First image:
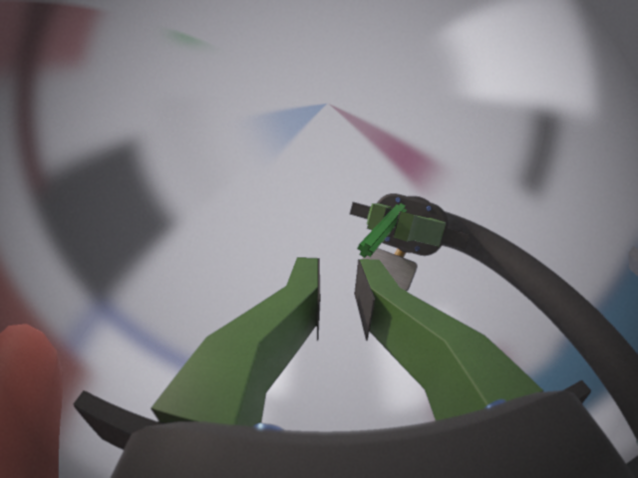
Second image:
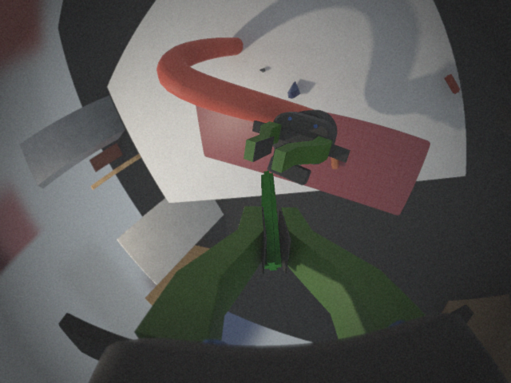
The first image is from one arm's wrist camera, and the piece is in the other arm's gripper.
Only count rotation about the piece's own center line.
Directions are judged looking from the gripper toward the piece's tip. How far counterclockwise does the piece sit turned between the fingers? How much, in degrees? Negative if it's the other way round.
14

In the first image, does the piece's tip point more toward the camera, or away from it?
Toward
